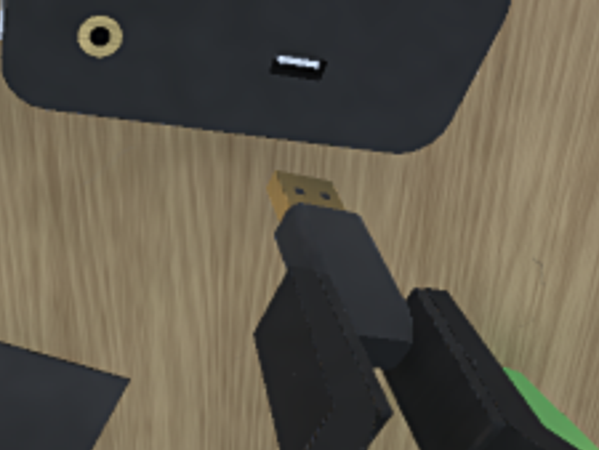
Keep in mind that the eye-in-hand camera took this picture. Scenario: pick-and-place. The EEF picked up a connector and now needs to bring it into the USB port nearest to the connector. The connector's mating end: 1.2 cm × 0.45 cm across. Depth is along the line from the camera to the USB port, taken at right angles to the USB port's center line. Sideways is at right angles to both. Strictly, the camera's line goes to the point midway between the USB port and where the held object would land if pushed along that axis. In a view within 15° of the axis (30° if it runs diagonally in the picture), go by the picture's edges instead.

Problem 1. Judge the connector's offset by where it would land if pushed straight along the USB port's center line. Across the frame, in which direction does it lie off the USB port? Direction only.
left
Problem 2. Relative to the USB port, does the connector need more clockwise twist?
No.
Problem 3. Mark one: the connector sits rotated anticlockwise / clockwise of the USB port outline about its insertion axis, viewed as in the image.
clockwise
